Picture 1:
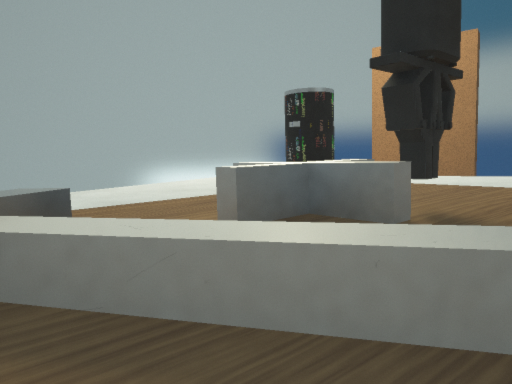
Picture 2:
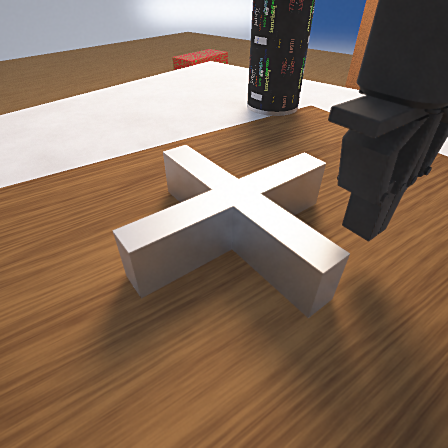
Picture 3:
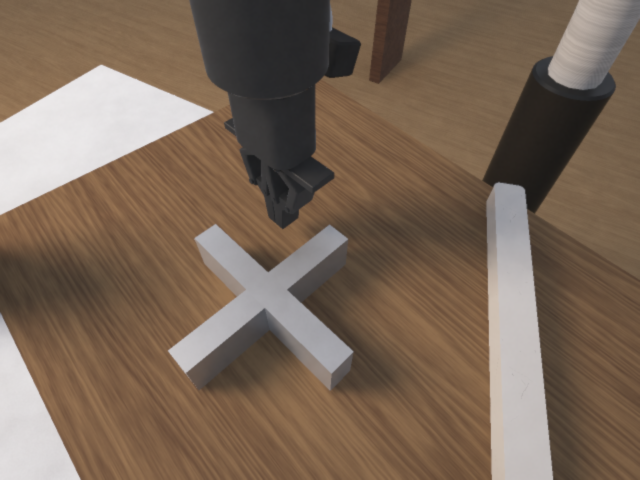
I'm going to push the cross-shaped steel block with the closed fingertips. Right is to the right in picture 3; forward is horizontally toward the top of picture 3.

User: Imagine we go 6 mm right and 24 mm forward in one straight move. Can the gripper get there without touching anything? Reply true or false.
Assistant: true
